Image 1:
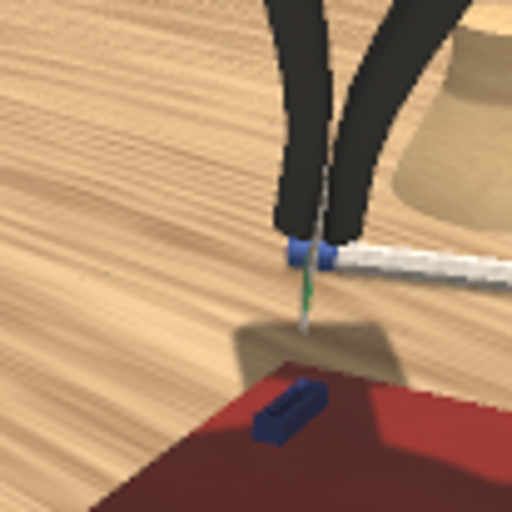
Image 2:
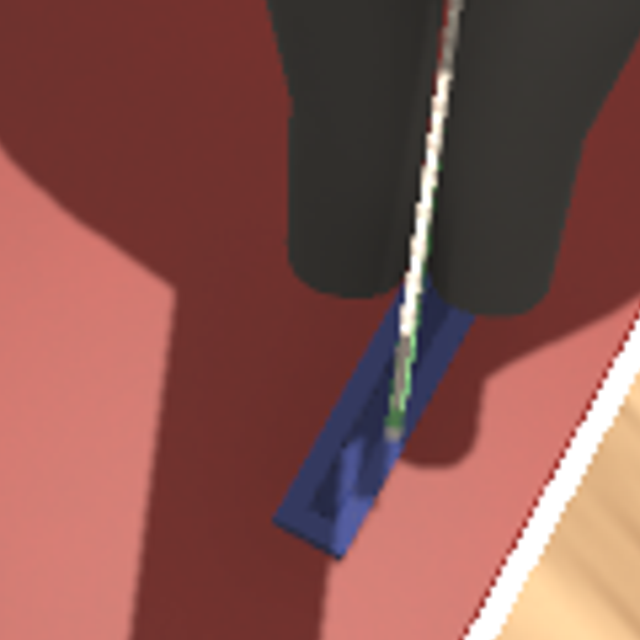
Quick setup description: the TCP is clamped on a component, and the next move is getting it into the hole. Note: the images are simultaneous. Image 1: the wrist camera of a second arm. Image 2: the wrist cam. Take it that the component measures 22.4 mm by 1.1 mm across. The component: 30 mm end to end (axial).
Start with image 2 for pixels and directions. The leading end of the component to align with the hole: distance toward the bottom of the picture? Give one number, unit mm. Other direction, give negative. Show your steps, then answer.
Leading end at (415, 289), hole at (391, 386)
Gap along the axis ≈ 19.1 mm
Pushed straight in, it lands at (398, 342)
Its miss has a component of 44.1 px toward the top of the picture
Scale that way ≈ 12.27 px/mm
Offset = 44.1 / 12.27 = 3.6 mm
So: 3.6
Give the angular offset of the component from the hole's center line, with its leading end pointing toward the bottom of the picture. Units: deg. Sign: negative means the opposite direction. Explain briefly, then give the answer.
Leading end at (415, 289)
20 mm back along its center line: (427, 200)
If it were straight, that would be at (439, 217)
The difference has a component of 17.3 px toward the top of the picture
At about 15.66 px/mm, that's 17.3 / 15.66 = 1.1 mm
Its tail end leans asin(1.1 / 20) = 3° that way, so its leading end points toward the bottom of the picture
So: 3
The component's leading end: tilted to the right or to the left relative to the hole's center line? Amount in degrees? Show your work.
Leading end at (415, 289)
20 mm back along its center line: (427, 200)
If it were straight, that would be at (439, 217)
The difference has a component of 12.5 px to the left
At about 15.85 px/mm, that's 12.5 / 15.85 = 0.8 mm
Its tail end leans asin(0.8 / 20) = 2° that way, so its leading end points to the right
So: right, 2°
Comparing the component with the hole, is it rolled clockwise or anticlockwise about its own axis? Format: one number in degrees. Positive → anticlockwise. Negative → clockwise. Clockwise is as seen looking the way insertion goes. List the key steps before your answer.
Across its leading end, its midline runs from (408, 288) to (423, 290)
Matched to the hole, that would run from (409, 285) to (422, 292)
So it's rolled about 20° anticlockwise
So: 20
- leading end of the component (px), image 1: (302, 313)
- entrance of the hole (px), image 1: (292, 399)
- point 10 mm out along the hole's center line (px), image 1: (298, 352)
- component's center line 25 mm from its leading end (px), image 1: (322, 190)
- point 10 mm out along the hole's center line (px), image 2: (399, 362)
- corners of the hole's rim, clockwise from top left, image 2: (449, 255), (471, 267), (333, 519), (310, 506)
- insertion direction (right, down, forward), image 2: [-0.08, 0.07, 0.99]
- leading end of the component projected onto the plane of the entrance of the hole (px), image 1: (292, 405)
